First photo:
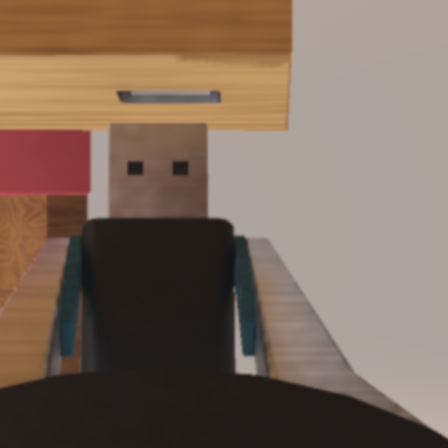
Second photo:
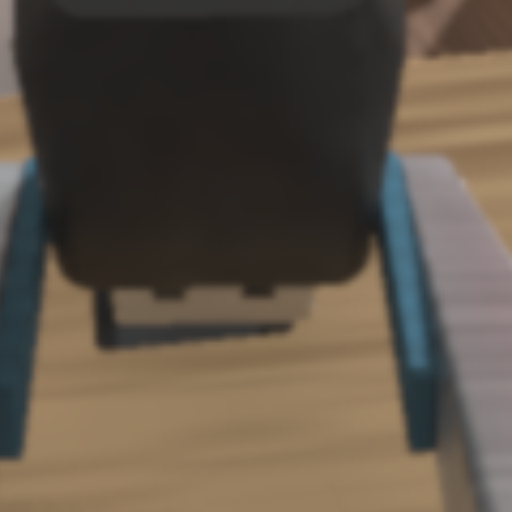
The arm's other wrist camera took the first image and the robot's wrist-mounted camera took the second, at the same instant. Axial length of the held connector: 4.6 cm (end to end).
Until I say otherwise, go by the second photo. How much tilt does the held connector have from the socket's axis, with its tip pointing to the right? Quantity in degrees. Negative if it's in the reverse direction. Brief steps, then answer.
Tip at x=213, y=286
30 mm back along its center line: x=210, y=95
If it were straight, that would be at x=228, y=92
The difference has a component of 18.2 px to the left
At about 19.99 px/mm, that's 18.2 / 19.99 = 0.9 mm
Its rear end leans asin(0.9 / 30) = 2° that way, so its tip points to the right
Final answer: 2
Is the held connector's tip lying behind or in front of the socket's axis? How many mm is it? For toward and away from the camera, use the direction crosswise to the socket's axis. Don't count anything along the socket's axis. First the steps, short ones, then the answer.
The second photo: tip at x=213, y=286, socket at x=191, y=301
The first photo: tip at x=157, y=127, socket at x=169, y=96
Let g be the gap along the axis, d the offset away from the second photo's camera, and s the offset to the right in the second photo
s ≈ 1.3 mm
In the second photo it looks 0.9 mm out along the axis: 0.3 g + 0.95 d - 0.02 s = 0.9
In the first photo it looks 3.7 mm out along the axis: 0.95 g + 0.3 d - 0.02 s = 3.7
Solving: g = 4.0 mm, d = -0.3 mm
Final answer: 0.3 mm in front
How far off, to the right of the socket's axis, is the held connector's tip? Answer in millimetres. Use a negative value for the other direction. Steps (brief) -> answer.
Tip at x=213, y=286, socket at x=191, y=301
Gap along the axis ≈ 4.0 mm
Pushed straight in, it lands at x=211, y=306
Its miss has a component of 20.2 px to the right
Scale that way ≈ 15.7 px/mm
Offset = 20.2 / 15.7 = 1.3 mm
Final answer: 1.3
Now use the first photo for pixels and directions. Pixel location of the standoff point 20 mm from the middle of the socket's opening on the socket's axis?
x=164, y=258
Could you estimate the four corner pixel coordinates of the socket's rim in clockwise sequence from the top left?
x=115, y=90, x=220, y=90, x=221, y=103, x=120, y=103
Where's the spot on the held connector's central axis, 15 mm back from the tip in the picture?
x=157, y=248
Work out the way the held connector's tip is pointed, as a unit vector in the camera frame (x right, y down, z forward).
[0.00, -0.98, 0.20]
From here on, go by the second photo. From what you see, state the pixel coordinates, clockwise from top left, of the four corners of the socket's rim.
x=89, y=270, x=285, y=251, x=295, y=333, x=95, y=353
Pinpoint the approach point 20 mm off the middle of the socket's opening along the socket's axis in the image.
x=198, y=187
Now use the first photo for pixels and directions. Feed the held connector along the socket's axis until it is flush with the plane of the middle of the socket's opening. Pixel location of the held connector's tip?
x=158, y=95
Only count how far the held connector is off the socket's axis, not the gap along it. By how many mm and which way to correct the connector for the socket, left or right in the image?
1.3 mm right
